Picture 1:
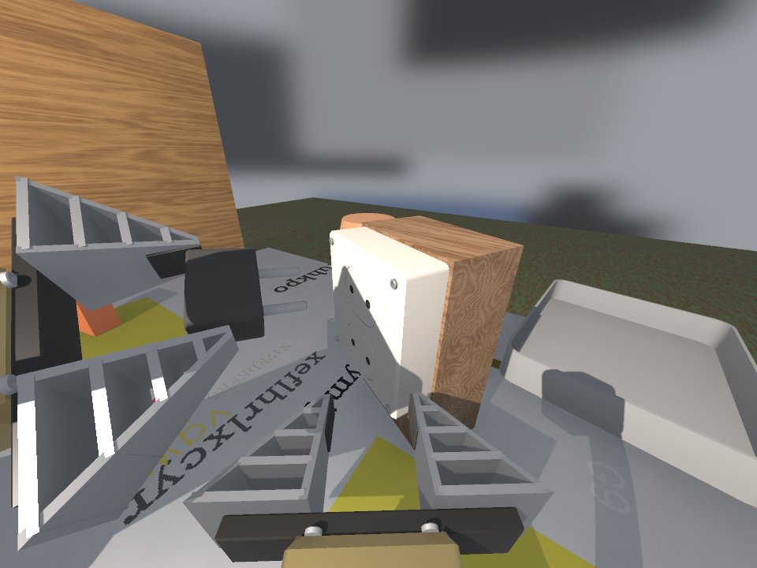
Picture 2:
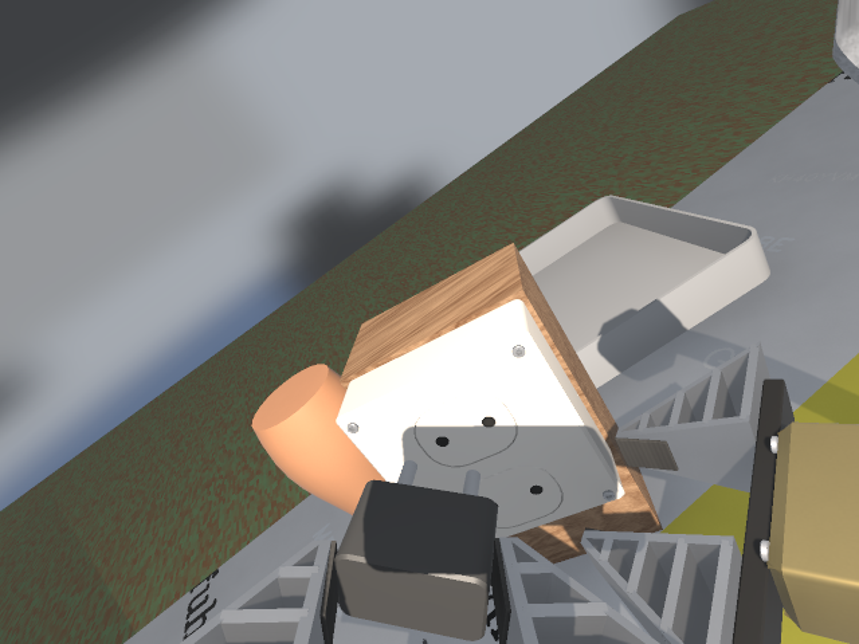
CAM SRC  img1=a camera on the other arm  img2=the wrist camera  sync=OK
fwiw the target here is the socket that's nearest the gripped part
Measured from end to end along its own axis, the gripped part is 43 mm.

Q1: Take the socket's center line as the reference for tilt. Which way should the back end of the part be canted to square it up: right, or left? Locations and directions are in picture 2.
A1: It should be canted right.
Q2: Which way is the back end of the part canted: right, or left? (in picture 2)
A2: It's canted left.
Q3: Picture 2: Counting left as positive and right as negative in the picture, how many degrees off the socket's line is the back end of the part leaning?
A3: 7°
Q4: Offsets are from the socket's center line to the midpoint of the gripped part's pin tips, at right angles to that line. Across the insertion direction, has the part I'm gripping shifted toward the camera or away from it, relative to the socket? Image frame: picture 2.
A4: It has shifted toward the camera.
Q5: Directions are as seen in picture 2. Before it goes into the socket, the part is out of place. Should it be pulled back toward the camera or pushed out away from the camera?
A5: Pushed out
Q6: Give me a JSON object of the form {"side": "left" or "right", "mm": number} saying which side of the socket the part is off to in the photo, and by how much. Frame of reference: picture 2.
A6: {"side": "left", "mm": 7.0}
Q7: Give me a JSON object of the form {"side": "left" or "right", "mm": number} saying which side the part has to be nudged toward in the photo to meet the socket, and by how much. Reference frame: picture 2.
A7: {"side": "right", "mm": 7.0}
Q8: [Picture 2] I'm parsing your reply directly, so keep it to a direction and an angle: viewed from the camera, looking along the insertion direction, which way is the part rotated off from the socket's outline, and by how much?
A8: clockwise 33°
